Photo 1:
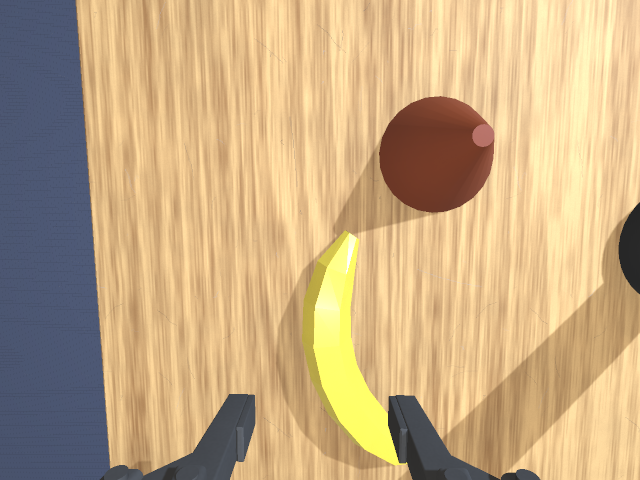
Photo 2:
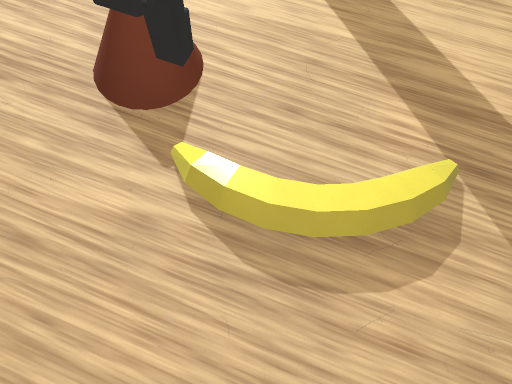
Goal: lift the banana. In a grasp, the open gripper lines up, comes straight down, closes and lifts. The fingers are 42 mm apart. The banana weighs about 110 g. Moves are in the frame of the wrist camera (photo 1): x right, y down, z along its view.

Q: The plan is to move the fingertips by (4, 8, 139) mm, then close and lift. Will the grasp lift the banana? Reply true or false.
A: true

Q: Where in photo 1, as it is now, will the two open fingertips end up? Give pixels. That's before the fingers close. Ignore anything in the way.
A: (297, 326) and (355, 327)

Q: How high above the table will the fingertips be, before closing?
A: 9 mm

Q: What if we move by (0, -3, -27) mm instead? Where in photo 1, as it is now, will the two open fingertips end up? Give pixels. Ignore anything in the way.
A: (235, 447) and (409, 449)

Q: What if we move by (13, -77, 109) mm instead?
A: (307, 202) and (374, 202)
